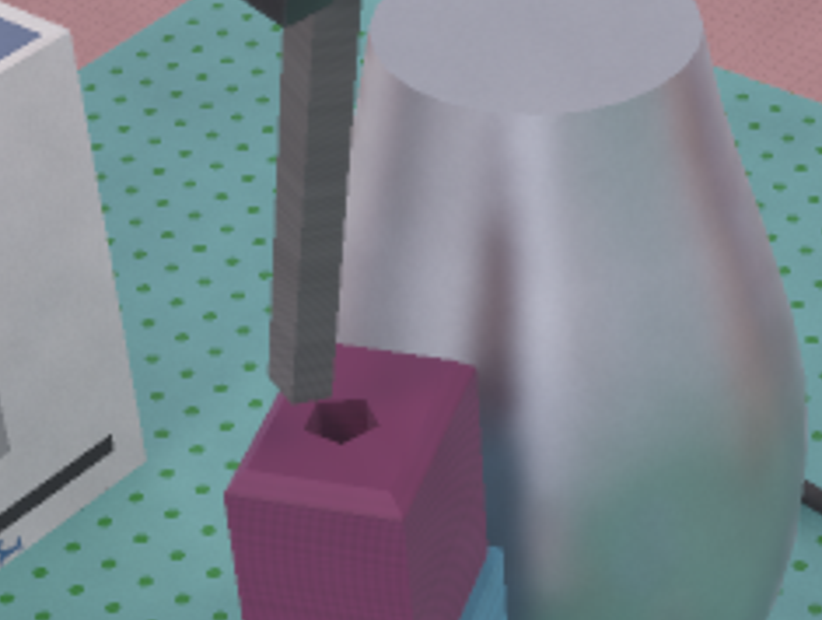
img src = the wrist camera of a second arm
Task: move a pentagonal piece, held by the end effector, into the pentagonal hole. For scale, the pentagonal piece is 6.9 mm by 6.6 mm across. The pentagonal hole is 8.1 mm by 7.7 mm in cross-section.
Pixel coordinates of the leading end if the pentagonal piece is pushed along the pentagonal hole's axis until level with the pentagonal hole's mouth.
[309, 429]
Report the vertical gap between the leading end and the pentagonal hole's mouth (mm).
6.0
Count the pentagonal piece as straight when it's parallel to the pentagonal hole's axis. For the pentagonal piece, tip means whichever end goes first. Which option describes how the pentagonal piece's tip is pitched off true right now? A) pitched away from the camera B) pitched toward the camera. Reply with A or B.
A
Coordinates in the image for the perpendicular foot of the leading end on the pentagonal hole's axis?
[336, 372]
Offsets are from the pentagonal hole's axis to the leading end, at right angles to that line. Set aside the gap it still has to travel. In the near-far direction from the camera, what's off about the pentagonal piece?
It's too near the camera.
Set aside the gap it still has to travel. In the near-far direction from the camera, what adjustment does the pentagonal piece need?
Move it farther from the camera.
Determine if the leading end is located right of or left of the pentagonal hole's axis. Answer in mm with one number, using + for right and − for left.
-3.5
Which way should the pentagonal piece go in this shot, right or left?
It should go right.
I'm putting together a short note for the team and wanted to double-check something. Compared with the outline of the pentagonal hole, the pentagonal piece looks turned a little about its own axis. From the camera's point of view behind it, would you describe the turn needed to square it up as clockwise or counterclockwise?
Counterclockwise
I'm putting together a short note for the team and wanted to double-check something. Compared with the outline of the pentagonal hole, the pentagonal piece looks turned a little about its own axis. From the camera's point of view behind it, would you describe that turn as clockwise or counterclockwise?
Clockwise
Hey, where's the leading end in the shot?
[303, 381]
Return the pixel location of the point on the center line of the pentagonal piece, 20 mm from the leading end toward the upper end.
[311, 247]
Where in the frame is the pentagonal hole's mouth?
[341, 420]
